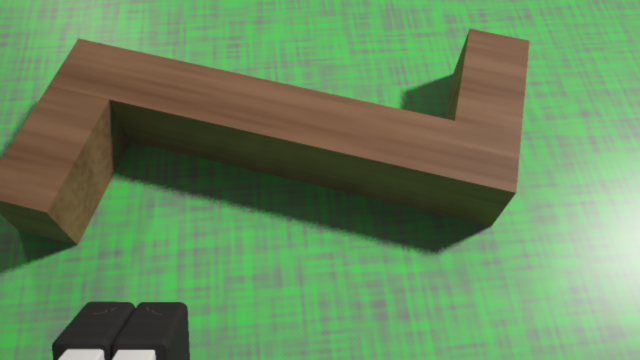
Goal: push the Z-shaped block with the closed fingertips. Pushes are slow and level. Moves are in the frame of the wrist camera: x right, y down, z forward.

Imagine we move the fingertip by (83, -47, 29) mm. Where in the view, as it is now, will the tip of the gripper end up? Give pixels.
(522, 123)

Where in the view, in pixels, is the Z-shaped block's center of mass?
(283, 131)

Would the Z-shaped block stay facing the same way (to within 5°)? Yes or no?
No

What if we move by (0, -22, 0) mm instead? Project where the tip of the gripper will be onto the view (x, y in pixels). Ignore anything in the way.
(140, 237)
